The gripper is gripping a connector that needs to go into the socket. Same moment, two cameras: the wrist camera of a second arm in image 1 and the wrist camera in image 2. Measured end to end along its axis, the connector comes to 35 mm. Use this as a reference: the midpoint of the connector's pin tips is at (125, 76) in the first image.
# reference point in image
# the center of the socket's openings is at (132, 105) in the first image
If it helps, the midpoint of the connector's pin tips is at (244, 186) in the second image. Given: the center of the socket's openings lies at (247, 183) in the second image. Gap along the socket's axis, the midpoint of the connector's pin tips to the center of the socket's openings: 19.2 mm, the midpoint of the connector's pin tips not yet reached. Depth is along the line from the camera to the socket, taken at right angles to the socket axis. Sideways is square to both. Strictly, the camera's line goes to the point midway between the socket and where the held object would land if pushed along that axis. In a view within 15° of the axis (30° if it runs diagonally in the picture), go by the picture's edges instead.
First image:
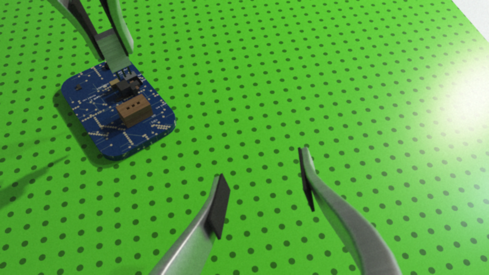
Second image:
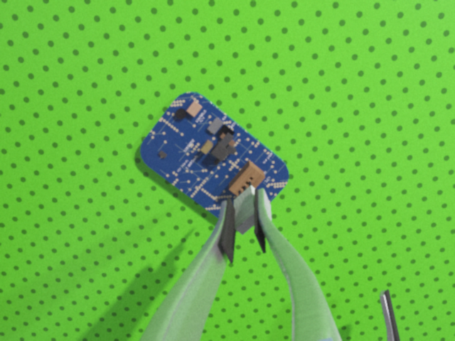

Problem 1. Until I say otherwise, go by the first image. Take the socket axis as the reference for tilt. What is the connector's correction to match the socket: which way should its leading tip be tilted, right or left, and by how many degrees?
Left, 4 degrees

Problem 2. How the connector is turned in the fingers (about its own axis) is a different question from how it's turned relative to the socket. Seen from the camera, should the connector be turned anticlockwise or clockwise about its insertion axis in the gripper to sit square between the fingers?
Clockwise

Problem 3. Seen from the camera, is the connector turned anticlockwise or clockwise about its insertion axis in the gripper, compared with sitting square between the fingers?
Anticlockwise

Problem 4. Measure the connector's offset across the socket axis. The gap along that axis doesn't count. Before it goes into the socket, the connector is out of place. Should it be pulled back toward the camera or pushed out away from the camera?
Pulled back

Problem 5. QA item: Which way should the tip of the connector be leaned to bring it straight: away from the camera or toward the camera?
The tip should be leaned 6° toward the camera.
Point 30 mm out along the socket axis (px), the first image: (120, 69)
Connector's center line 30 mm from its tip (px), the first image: (108, 40)
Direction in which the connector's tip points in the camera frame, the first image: [0.03, 0.49, 0.87]
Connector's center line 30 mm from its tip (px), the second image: (247, 218)
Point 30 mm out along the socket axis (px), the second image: (250, 204)
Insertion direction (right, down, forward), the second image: [0.00, -0.31, 0.95]
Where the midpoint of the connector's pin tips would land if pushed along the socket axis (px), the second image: (243, 174)
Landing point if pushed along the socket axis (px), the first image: (133, 98)

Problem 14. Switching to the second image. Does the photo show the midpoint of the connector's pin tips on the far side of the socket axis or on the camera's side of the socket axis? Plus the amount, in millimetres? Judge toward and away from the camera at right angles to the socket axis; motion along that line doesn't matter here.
Camera's side, 5 mm

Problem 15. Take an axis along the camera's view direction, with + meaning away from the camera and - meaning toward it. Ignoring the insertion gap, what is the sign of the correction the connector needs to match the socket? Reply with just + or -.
+
